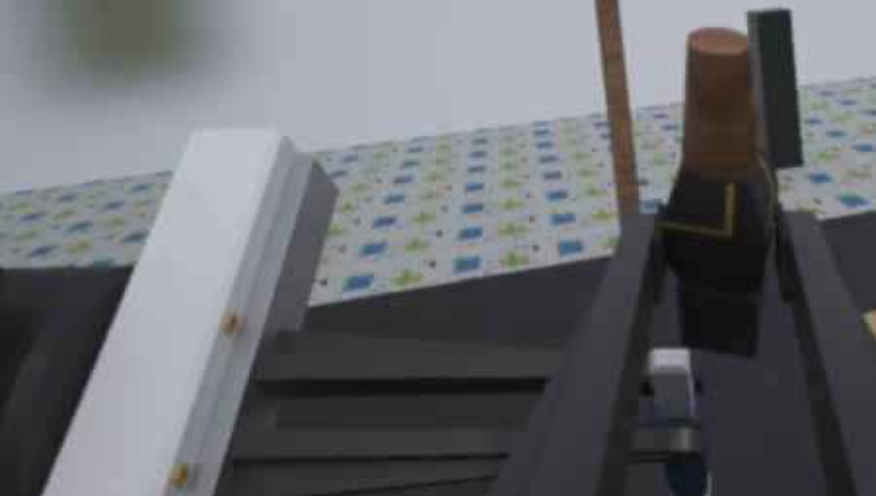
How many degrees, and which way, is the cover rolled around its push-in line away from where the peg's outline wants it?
13° clockwise.

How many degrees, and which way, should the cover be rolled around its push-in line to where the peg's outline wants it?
13° counterclockwise.

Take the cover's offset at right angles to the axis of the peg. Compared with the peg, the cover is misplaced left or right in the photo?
Right

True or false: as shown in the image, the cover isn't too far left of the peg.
True

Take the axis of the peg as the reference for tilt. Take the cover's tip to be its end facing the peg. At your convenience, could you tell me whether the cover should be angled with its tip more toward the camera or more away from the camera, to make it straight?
Away

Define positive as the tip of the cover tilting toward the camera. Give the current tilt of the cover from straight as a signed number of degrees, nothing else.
12

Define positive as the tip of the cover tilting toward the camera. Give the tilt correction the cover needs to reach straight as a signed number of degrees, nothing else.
-12

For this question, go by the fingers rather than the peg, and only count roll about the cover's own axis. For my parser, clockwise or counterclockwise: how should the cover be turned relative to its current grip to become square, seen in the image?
counterclockwise
